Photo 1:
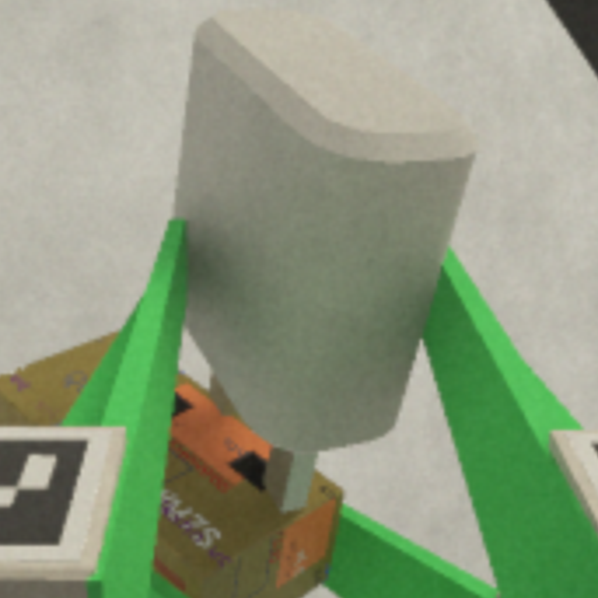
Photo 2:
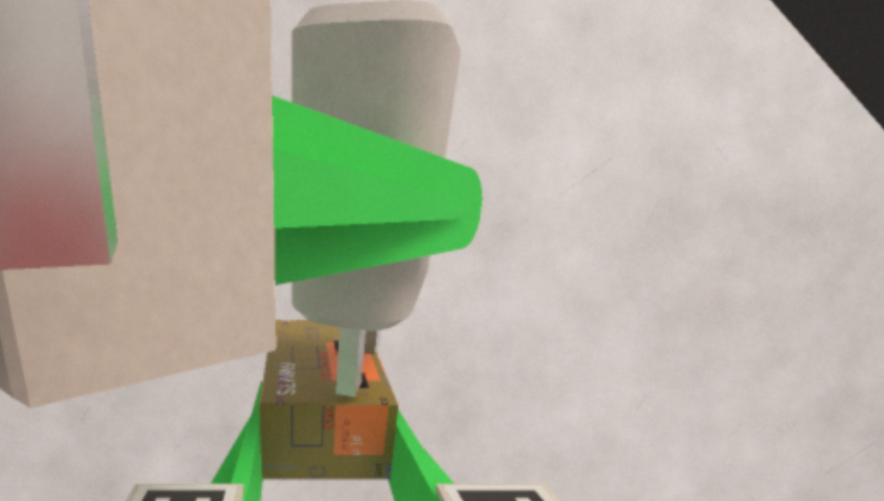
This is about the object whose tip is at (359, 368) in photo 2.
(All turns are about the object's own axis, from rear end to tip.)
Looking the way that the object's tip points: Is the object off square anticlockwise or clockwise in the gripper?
anticlockwise
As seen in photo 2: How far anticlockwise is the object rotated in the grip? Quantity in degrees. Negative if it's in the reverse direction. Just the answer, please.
+24
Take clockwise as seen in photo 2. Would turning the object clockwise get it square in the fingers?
yes
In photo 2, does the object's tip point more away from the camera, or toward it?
away
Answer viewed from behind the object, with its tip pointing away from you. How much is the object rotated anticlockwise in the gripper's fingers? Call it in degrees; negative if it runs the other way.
+24
